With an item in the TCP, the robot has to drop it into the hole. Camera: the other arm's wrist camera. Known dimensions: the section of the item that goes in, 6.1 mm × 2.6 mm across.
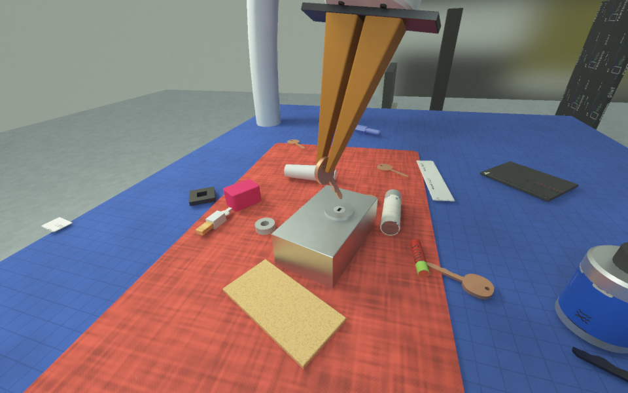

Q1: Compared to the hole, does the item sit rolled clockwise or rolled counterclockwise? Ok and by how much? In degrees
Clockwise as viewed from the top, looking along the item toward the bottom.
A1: Unclear from this view: probably between 24° clockwise and 47° counterclockwise. A closer look or another angle would help.
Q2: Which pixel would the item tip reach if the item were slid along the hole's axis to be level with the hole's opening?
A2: (340, 206)
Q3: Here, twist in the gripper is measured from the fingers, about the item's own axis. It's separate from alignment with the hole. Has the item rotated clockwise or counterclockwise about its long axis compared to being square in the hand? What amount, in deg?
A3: Can't tell exactly from this view: probably between 28° clockwise and 42° counterclockwise. I'd look again from closer, or from another side.
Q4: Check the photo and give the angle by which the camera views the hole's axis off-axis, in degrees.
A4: 56°
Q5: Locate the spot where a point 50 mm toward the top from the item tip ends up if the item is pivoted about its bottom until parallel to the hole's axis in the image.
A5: (342, 152)
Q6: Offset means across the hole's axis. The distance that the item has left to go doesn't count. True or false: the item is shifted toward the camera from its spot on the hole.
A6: False
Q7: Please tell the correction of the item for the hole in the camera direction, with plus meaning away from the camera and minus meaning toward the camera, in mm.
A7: -6.5 mm
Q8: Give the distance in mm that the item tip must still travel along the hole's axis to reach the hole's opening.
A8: 9.2 mm
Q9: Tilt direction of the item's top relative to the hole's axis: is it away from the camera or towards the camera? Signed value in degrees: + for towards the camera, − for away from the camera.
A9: 23
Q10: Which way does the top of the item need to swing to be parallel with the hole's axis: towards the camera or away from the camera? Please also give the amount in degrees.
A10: away, 23°
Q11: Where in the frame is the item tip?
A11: (340, 198)
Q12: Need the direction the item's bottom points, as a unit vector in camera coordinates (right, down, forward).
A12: [0.39, 0.56, 0.73]
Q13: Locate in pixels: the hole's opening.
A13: (339, 209)
